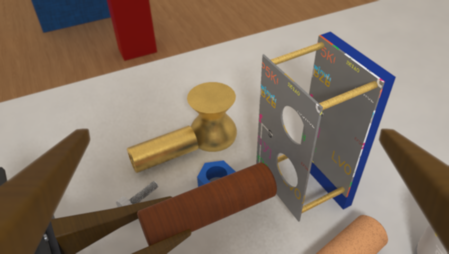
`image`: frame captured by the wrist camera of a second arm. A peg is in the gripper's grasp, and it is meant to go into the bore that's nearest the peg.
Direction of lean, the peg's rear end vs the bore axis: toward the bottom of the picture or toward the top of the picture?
Up

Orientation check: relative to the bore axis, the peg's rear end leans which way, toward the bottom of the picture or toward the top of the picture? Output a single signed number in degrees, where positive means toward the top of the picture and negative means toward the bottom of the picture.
2

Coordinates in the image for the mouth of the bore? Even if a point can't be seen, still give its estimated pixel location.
(286, 170)

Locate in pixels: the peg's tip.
(268, 178)

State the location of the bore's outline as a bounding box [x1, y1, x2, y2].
[276, 153, 297, 187]

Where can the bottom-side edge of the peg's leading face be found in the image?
(274, 194)

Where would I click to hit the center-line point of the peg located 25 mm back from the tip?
(240, 190)

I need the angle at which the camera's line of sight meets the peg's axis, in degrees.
69

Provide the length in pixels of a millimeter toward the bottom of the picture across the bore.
1.3

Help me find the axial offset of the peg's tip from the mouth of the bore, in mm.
17.2

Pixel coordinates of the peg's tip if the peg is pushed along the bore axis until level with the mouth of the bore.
(286, 170)

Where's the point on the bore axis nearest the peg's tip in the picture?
(268, 178)
